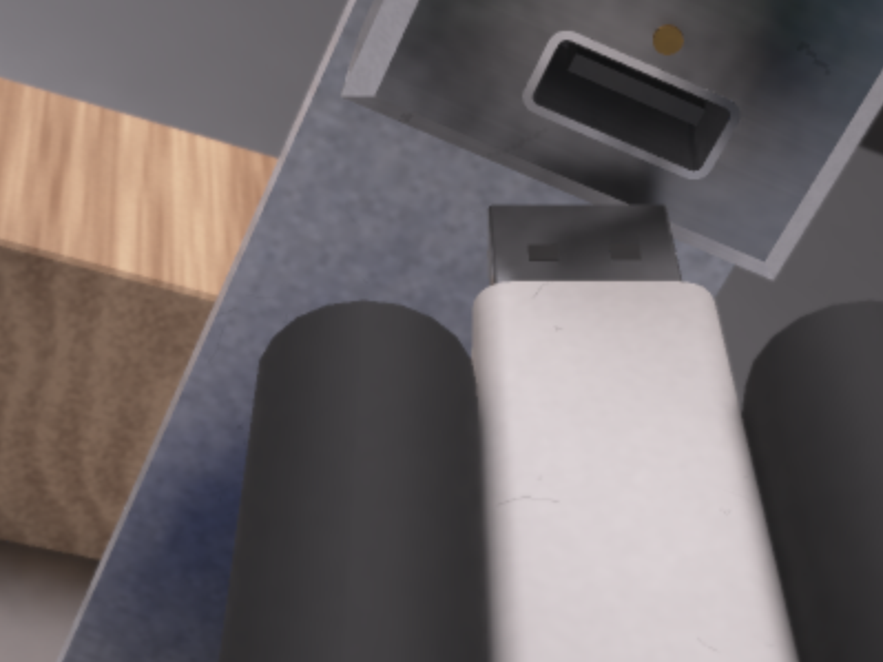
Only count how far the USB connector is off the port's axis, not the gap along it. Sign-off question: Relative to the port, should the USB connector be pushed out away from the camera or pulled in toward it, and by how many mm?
In toward the camera, 8.0 mm

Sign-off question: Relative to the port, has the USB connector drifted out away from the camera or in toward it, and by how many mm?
Out away from the camera, 8.0 mm

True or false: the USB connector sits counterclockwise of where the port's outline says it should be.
True.

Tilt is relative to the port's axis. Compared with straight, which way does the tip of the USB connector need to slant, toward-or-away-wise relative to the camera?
Away from the camera

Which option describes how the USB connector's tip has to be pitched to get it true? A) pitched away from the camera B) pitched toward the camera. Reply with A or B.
A

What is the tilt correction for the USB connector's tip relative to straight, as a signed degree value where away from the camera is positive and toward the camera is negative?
+6.3°

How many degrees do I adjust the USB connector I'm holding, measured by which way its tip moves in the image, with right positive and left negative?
4.2°

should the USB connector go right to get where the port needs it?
yes

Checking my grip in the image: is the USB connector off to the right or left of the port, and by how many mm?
Left, 3.9 mm

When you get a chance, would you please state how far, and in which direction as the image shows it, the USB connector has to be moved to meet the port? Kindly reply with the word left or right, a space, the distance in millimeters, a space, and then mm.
right 3.9 mm
